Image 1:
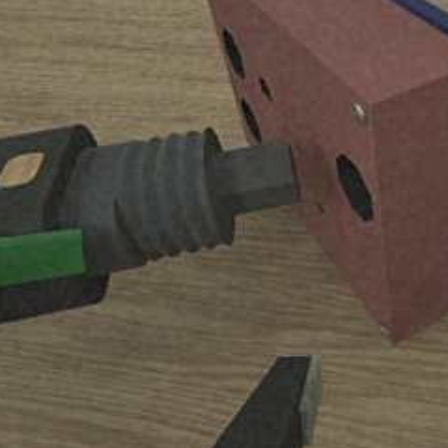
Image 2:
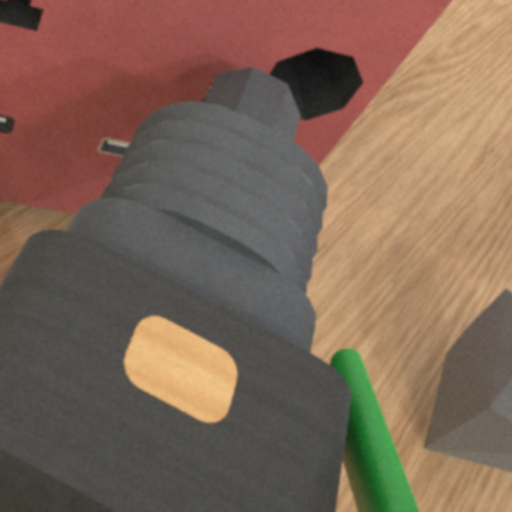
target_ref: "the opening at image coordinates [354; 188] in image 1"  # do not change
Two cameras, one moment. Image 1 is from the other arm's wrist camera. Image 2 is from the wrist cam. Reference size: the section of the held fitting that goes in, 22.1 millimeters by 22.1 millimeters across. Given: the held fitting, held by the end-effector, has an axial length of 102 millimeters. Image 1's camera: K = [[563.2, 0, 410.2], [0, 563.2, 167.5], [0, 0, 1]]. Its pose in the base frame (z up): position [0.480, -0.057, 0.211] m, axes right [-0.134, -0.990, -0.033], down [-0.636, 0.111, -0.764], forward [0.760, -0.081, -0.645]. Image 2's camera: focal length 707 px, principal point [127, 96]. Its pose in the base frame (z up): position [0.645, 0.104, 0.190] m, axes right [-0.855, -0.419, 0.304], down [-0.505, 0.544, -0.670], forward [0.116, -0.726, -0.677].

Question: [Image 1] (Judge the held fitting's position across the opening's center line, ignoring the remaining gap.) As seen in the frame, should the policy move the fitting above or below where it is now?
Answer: Below

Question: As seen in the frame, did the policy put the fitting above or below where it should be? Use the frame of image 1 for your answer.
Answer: Above

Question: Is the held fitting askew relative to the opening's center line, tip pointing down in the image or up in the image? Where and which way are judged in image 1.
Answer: Down

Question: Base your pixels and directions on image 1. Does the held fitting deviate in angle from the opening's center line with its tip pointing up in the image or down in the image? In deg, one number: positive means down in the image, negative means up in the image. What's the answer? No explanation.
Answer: 13

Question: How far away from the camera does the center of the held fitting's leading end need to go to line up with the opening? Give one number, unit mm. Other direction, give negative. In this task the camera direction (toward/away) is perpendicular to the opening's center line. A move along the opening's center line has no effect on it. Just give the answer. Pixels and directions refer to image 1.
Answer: -13.7

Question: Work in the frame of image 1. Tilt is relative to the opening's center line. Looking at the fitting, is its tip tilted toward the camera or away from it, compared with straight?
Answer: toward

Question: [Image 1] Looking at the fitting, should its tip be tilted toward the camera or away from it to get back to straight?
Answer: away

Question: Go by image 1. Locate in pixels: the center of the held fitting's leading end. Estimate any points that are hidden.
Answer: [294, 171]

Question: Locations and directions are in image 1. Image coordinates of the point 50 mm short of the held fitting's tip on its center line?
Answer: [150, 199]

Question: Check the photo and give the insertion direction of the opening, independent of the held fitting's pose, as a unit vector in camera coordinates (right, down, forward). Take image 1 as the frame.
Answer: [0.83, -0.38, 0.41]

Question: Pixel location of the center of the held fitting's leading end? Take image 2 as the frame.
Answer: [251, 104]

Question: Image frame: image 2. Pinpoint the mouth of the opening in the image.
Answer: [311, 85]

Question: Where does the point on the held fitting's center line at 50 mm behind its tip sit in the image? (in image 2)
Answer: [192, 264]

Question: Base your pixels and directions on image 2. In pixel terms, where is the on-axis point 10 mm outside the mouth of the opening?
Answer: [318, 113]

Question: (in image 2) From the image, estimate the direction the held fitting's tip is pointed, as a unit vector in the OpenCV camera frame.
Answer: [0.35, -0.61, 0.71]

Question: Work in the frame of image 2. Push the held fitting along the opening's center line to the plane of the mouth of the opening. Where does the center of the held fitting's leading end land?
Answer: [245, 66]

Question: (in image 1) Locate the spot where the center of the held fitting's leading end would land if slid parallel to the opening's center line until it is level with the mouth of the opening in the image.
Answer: [327, 157]
